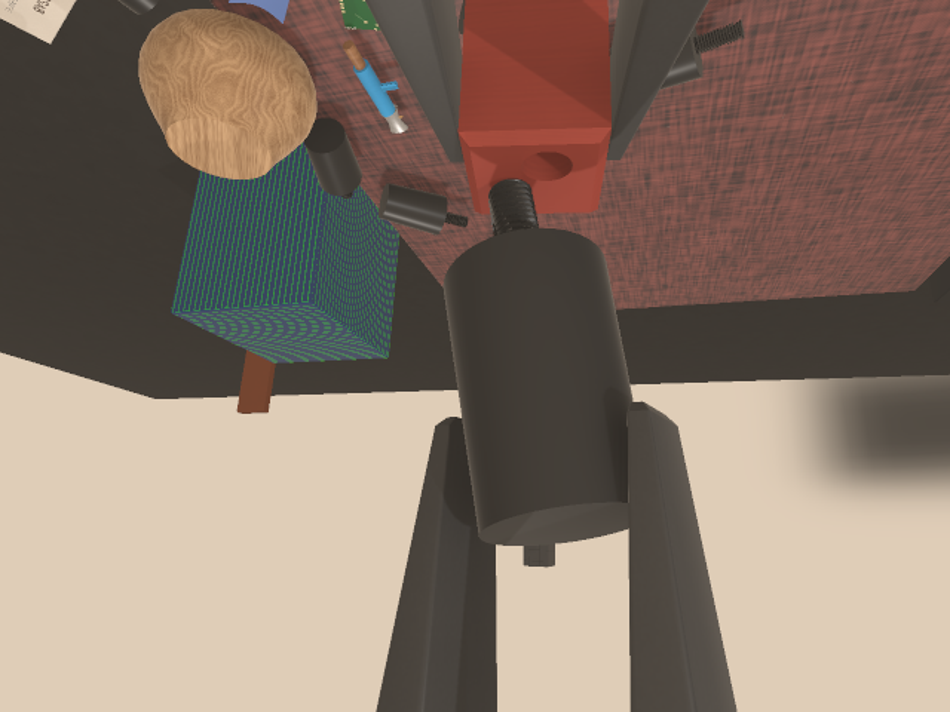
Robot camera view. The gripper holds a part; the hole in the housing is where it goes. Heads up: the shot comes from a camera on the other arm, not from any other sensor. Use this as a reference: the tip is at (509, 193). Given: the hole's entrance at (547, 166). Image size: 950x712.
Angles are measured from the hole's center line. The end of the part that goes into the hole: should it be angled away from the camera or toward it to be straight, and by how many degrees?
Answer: Toward the camera, 11°

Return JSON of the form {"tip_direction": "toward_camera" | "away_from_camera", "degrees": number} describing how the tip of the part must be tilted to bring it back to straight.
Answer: {"tip_direction": "toward_camera", "degrees": 11}

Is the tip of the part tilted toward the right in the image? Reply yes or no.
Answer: no

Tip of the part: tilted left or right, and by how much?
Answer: Left by 9°

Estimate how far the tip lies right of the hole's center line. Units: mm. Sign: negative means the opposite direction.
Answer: -7.9

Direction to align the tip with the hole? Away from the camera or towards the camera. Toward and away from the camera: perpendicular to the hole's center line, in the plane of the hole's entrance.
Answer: towards

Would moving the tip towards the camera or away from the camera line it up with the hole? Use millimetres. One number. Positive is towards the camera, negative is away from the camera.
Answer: 8.2
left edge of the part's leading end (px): (488, 195)
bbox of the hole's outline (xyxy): [521, 151, 572, 180]
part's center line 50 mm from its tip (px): (544, 398)
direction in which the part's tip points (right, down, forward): [-0.11, -0.87, 0.47]
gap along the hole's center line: 1.3 mm
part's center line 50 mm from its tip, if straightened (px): (504, 416)
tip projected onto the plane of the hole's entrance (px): (509, 188)
